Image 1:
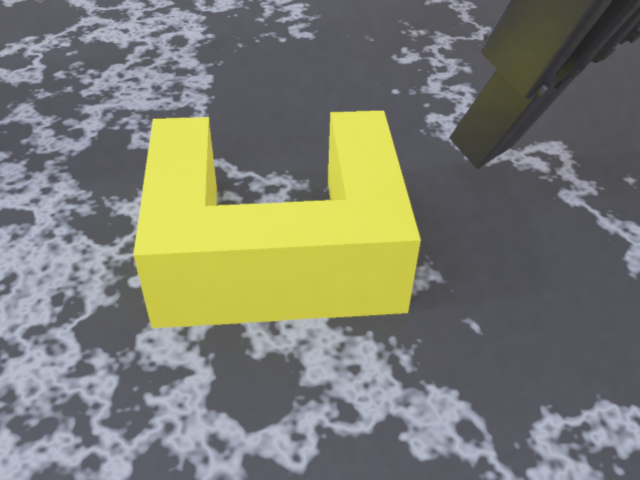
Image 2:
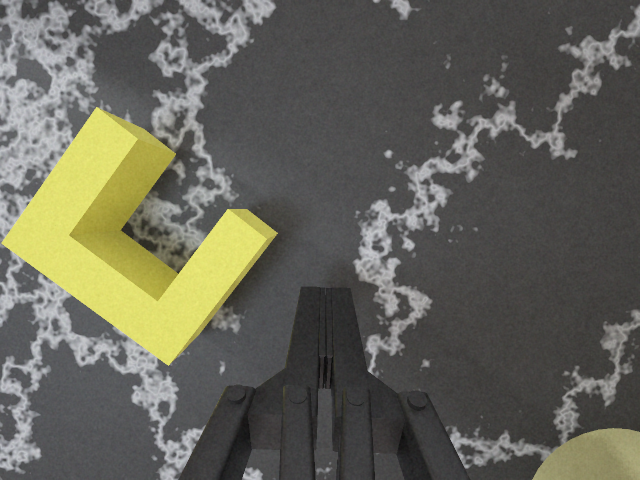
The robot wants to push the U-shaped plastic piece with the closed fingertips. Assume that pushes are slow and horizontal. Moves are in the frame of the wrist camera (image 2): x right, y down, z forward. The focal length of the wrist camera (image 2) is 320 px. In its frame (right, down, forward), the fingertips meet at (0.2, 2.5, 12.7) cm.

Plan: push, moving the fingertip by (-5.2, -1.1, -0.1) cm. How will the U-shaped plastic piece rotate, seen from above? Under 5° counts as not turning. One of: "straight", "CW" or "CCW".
straight

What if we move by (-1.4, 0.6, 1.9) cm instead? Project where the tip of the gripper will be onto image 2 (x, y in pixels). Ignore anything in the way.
(292, 306)
